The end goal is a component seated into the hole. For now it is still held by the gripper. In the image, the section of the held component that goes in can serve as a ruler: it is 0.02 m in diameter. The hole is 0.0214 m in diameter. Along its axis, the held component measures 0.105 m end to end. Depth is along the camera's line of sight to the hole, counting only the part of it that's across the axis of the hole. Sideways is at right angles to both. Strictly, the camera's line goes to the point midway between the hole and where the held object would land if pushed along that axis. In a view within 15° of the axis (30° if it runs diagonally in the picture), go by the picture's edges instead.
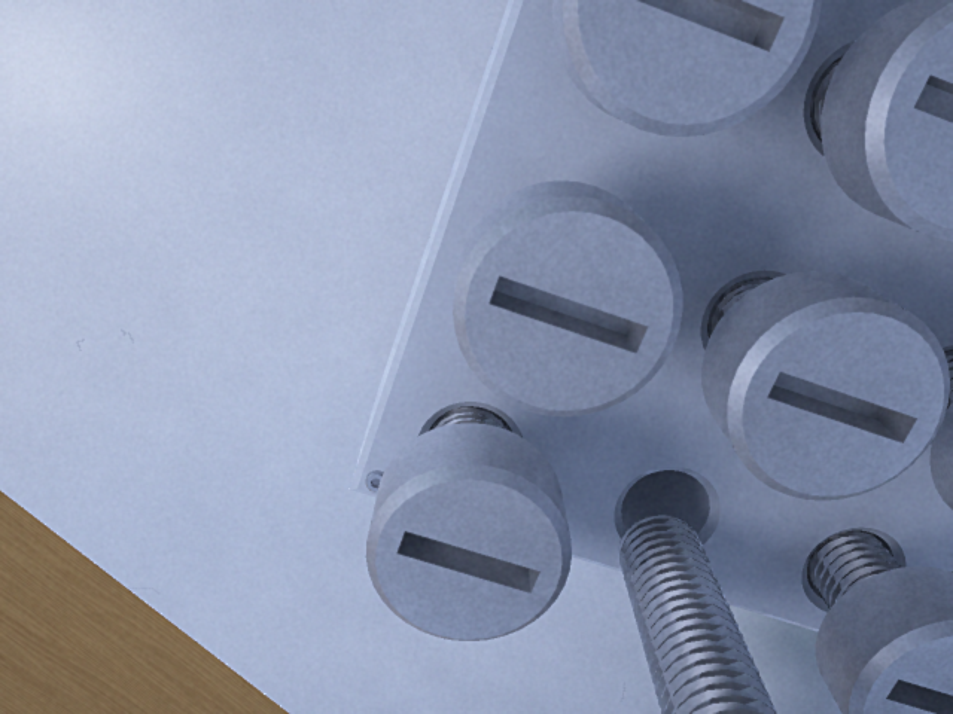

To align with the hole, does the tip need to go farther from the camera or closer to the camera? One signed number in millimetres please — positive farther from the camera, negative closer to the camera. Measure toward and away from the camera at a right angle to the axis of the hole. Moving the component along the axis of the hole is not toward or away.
-7
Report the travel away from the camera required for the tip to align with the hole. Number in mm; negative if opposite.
-7
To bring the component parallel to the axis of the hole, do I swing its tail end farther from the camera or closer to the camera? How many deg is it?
0°
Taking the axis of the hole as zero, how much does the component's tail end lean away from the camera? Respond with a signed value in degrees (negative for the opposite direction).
0
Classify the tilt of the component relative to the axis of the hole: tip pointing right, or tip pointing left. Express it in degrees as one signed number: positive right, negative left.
0
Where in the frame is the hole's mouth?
(667, 513)
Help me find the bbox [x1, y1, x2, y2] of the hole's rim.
[622, 474, 712, 552]
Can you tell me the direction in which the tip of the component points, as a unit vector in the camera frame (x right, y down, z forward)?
[0.00, -0.35, 0.94]
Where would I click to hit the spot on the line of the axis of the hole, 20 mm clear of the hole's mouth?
(687, 561)
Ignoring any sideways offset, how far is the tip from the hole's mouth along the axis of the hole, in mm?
1 mm
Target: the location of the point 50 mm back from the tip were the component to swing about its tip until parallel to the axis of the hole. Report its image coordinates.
(712, 696)
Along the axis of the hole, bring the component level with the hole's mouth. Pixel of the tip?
(657, 545)
